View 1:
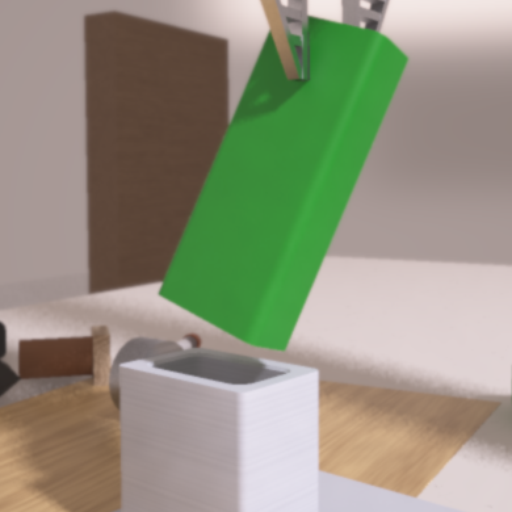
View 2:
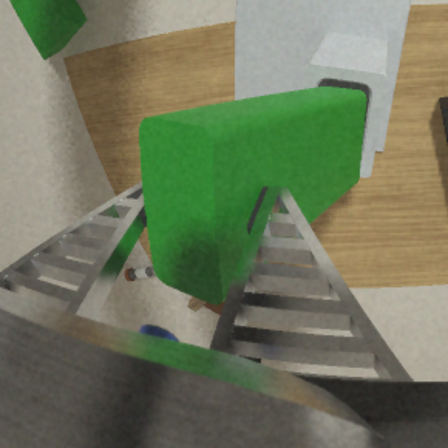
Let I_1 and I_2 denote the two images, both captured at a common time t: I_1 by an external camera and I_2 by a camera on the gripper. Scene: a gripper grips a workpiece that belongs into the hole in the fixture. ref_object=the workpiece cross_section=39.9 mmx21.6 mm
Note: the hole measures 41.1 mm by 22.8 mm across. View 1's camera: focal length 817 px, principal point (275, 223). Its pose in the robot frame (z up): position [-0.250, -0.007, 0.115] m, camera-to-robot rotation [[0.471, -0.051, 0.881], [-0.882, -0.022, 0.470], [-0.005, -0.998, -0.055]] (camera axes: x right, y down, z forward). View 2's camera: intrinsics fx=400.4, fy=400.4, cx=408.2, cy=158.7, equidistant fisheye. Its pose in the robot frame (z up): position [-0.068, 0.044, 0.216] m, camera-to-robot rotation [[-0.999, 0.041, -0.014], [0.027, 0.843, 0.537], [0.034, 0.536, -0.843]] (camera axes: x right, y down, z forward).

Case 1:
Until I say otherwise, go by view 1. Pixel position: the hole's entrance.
(217, 367)

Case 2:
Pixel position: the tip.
(220, 321)

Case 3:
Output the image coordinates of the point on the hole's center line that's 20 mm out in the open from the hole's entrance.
(216, 302)

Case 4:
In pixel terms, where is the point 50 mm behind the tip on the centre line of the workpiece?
(285, 169)

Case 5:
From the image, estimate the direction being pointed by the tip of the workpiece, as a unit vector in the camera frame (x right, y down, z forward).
[-0.39, 0.92, 0.01]

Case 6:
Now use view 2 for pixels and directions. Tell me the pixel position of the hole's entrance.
(339, 124)

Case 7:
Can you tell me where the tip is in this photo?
(338, 136)

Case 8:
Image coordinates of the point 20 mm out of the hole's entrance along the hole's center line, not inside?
(334, 147)

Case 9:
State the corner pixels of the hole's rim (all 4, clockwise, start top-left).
(318, 78), (371, 86), (359, 166), (312, 159)

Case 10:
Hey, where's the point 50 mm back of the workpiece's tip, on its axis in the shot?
(277, 164)

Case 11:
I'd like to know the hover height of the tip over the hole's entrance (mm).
14 mm

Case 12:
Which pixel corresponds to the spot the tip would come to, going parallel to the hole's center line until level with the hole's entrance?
(342, 120)

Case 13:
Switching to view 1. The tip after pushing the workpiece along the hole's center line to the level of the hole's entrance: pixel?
(221, 369)

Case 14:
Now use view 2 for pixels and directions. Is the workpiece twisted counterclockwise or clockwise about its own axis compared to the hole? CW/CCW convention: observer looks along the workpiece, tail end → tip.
counterclockwise

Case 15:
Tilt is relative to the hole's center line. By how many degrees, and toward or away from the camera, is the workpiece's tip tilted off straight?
15 degrees, away from the camera.

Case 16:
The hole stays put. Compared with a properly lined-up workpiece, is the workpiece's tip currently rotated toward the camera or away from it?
The tip is rotated 15° away from the camera.

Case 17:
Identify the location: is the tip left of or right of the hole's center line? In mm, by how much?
right, 1 mm

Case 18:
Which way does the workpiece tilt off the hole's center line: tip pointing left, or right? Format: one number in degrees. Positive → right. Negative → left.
19

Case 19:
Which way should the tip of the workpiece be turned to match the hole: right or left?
Left

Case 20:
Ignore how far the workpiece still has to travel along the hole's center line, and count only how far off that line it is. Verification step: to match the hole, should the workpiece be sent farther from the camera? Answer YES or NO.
YES
